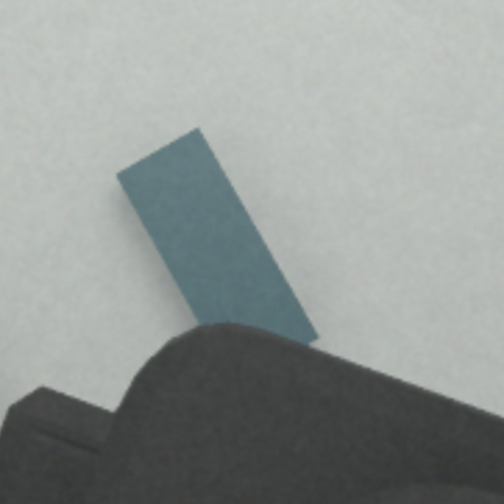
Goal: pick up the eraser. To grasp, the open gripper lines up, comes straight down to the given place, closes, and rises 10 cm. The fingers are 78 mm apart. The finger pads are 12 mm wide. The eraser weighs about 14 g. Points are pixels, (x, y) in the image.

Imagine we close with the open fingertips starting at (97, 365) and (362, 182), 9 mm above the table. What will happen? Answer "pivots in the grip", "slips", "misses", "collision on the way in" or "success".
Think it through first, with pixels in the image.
Way in: clear.
The fingers overlap it by 4 mm from their tips.
Width at the pads: 23 mm
Once gripped, the pads press on it head-on.
Weight: about 14 g
Center of mass: (216, 255), 6 mm horizontally from the middle of where it's gripped
The pads can hold that.
Answer: success
